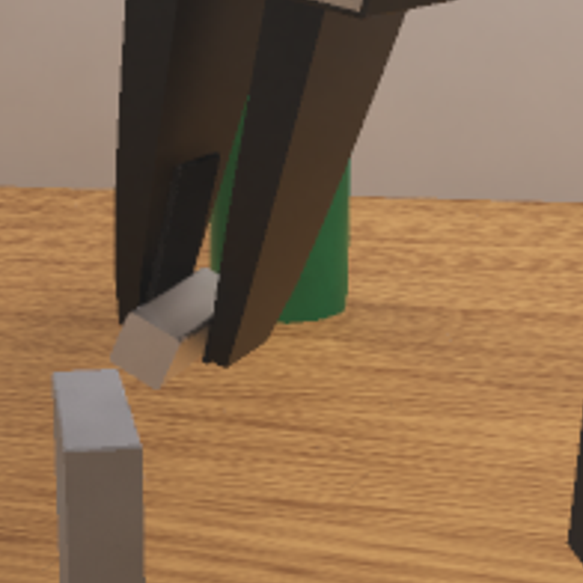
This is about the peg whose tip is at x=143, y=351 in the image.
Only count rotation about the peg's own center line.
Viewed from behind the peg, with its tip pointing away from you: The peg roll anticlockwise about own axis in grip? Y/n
yes

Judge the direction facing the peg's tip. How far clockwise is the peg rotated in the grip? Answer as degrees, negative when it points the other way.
12

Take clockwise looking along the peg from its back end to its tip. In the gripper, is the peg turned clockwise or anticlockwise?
anticlockwise

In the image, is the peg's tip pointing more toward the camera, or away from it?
toward

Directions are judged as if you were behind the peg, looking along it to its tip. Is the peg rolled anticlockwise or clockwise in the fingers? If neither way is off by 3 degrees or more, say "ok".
anticlockwise
